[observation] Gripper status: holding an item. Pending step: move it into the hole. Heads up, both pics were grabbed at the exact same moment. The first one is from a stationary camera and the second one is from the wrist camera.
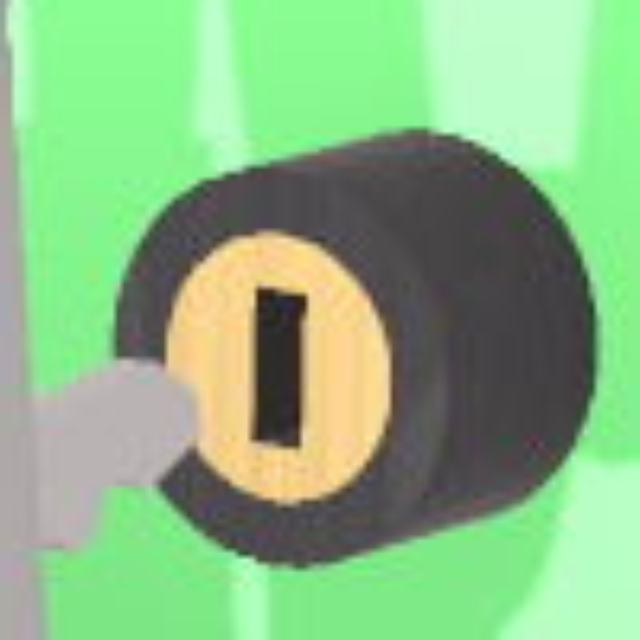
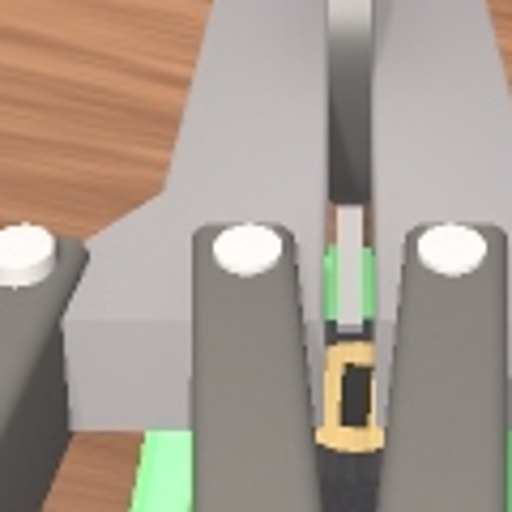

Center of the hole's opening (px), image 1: [278, 367]
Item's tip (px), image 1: [180, 413]
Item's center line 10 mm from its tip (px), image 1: [59, 474]
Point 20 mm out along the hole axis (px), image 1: [39, 432]
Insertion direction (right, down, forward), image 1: [0.51, -0.14, 0.85]
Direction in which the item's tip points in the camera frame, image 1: [0.51, -0.28, 0.81]
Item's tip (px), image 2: [349, 324]
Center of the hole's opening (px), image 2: [355, 395]
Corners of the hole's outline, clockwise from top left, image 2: [343, 363], [373, 364], [369, 428], [338, 427]
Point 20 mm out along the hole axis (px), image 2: [354, 249]
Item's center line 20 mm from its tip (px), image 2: [349, 150]
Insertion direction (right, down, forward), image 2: [0.01, 0.85, 0.52]
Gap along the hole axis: 0.91 cm
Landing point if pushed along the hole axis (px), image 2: [350, 389]
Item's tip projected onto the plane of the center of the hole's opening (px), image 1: [287, 384]
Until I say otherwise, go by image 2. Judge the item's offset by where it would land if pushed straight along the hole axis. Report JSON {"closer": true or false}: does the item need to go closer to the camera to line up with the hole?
{"closer": true}
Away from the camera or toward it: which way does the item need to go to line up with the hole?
toward
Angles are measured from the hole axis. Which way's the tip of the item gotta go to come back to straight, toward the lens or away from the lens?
Away
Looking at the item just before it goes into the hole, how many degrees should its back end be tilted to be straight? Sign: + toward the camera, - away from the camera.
+8°
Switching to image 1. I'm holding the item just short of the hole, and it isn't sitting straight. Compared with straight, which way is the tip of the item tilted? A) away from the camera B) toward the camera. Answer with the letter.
B
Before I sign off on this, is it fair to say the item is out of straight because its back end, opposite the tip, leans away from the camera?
Yes
